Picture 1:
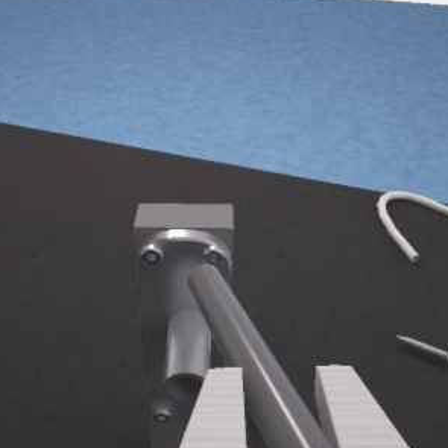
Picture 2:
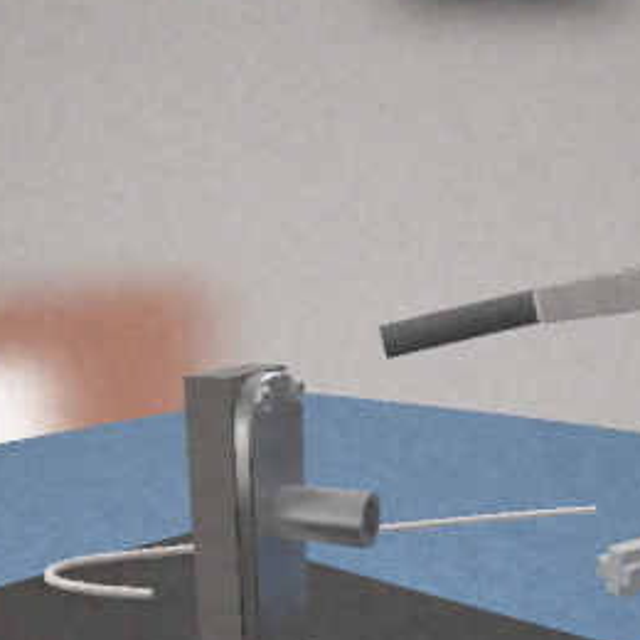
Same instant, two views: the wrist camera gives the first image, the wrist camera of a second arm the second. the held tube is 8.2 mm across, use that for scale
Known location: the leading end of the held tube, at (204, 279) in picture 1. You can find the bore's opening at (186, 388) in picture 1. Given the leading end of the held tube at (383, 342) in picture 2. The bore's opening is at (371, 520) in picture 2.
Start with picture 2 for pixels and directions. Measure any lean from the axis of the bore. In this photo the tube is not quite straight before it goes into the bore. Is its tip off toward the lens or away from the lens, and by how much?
Toward the lens, 13.7°

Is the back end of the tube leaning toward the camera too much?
No

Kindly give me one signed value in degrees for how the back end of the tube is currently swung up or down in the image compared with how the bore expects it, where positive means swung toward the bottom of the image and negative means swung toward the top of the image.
-16.8°

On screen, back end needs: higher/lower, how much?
Lower, 16.8°

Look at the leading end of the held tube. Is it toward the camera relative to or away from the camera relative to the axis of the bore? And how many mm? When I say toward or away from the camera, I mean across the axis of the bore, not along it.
toward, 3.0 mm

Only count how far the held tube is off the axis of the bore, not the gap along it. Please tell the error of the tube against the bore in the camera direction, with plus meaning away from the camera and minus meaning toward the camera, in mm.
-3.0 mm

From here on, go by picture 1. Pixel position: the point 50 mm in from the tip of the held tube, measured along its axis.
(289, 431)

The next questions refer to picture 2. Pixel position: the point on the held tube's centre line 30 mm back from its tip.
(506, 313)

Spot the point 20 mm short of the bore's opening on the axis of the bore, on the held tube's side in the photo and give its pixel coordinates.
(450, 528)

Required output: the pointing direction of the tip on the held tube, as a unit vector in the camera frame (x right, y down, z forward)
[-0.96, 0.22, 0.20]

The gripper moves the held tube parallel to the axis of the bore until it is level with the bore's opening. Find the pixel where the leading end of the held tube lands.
(377, 342)

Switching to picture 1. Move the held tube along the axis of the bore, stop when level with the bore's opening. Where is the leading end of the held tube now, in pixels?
(204, 274)

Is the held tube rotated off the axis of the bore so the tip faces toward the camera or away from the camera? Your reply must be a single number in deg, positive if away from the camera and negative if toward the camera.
15.2

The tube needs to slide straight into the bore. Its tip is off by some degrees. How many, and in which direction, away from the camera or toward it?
15.2 degrees, away from the camera.
